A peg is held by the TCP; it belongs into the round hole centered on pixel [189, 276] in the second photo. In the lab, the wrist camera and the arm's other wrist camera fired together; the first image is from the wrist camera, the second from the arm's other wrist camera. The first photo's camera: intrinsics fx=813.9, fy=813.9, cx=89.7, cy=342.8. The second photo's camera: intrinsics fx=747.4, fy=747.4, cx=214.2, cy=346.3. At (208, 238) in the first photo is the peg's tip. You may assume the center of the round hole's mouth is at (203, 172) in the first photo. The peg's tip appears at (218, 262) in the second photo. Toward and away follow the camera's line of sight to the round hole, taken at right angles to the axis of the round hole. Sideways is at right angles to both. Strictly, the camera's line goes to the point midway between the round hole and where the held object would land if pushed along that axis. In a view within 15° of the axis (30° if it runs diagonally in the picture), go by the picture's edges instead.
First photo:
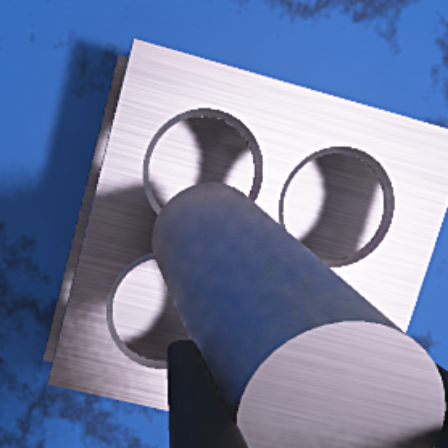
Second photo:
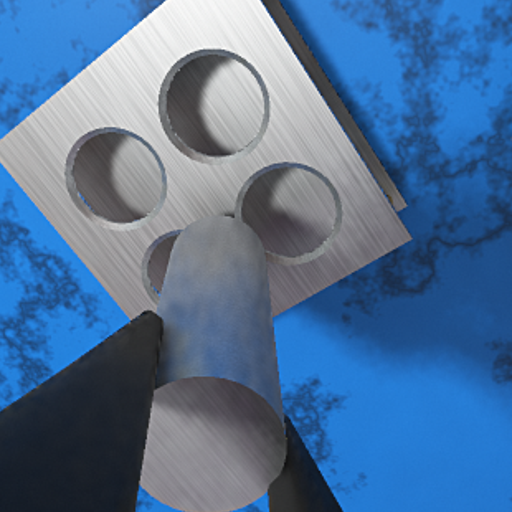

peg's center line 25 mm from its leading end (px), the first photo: (226, 264)
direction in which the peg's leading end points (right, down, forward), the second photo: [0.03, -0.42, 0.91]
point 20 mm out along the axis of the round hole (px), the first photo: (221, 172)
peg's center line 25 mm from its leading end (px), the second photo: (216, 289)
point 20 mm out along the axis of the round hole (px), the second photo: (177, 302)

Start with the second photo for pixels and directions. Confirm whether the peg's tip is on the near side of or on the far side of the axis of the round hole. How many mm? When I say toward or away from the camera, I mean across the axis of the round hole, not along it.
16.3 mm to the near side

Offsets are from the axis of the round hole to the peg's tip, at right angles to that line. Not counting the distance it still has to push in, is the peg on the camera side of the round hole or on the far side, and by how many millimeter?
On the camera side, 16.3 mm.
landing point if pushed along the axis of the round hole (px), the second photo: (225, 245)
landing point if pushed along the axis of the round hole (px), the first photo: (196, 234)

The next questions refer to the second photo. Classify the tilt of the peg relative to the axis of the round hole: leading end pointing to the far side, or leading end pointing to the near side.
far side

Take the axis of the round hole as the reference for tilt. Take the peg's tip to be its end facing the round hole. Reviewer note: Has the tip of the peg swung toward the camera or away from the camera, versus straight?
The tip has swung 8° away from the camera.

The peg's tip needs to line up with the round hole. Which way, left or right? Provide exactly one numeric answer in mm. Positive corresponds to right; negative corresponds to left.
-6.6

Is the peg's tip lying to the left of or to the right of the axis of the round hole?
right
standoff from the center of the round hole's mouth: 14.2 mm

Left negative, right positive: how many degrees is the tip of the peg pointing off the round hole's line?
-6°

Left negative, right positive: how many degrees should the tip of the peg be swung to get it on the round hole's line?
6°
